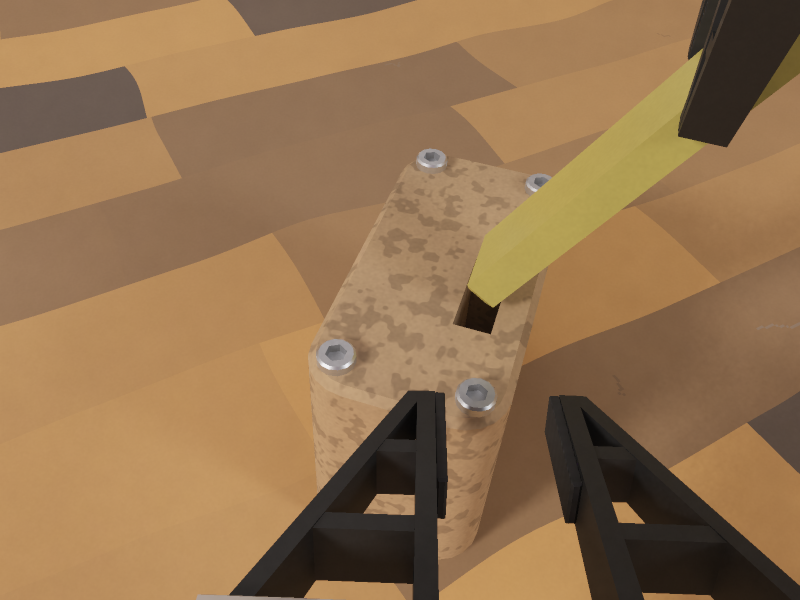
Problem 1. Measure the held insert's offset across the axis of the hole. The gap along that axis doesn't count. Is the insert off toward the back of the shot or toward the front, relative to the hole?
Toward the back
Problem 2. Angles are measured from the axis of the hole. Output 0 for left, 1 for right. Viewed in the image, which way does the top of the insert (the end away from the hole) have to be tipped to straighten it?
0
